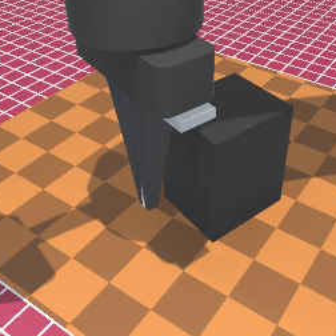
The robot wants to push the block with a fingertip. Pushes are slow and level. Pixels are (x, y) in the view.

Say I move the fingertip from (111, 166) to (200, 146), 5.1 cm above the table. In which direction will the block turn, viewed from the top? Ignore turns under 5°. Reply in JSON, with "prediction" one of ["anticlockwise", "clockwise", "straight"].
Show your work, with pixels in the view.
In the view, it goes mostly right.
The center of mass is at (224, 154). Projected to the push's height, it's at (225, 141).
The push's line passes through the center of mass.
Pushing right, through the center of mass, slides it with almost no turn.
Answer: {"prediction": "straight"}
